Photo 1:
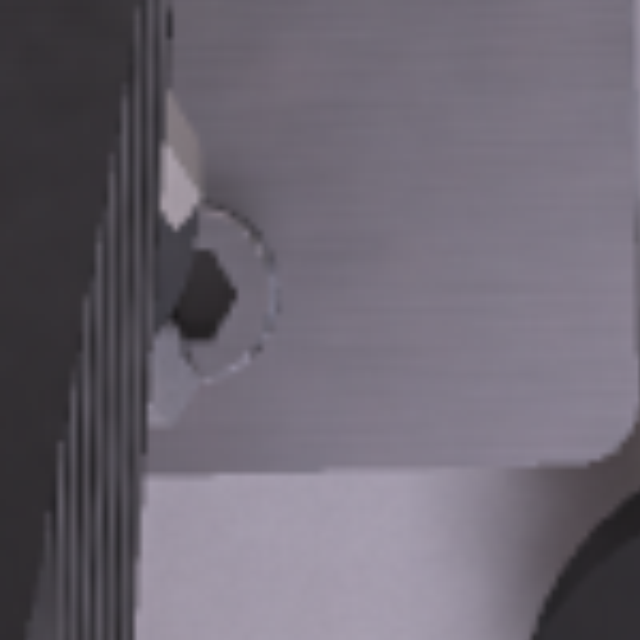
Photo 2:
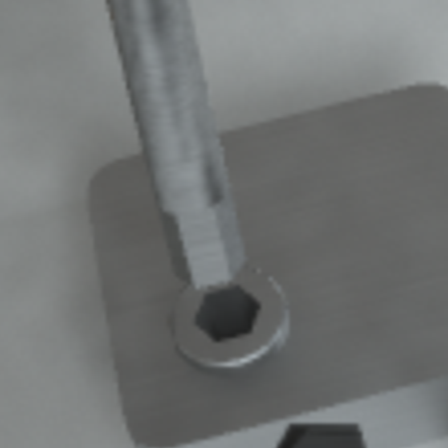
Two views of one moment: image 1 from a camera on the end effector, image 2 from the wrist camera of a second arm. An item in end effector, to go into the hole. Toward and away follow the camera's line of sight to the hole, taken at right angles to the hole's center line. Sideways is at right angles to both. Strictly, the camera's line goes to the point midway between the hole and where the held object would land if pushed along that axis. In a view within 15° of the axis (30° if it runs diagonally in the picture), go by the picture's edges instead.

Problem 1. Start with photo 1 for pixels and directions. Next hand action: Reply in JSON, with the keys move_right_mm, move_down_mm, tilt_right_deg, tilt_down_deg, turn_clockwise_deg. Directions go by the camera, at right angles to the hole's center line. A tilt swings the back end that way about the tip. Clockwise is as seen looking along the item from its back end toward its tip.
{"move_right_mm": -0.1, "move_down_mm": -4.2, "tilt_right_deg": -1, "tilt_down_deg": 19, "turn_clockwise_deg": -2}
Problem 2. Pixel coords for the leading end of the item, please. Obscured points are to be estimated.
(150, 381)
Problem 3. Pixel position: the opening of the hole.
(186, 296)
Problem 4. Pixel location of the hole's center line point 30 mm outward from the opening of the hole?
(105, 359)
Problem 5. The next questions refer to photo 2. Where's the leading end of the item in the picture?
(211, 270)
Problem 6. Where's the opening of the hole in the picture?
(227, 313)
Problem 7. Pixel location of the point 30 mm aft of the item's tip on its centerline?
(152, 20)
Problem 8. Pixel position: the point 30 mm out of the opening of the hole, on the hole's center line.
(176, 148)
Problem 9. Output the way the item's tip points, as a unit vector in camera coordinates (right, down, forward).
[0.09, 0.82, 0.57]
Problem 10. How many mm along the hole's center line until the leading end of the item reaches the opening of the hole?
14.3 mm
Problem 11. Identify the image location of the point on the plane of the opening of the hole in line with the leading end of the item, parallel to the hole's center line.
(233, 342)
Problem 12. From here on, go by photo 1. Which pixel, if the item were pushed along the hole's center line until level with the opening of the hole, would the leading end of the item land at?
(187, 349)
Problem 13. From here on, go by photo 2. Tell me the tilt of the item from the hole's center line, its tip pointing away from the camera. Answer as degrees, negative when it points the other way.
-19
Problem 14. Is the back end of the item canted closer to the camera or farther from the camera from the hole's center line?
farther
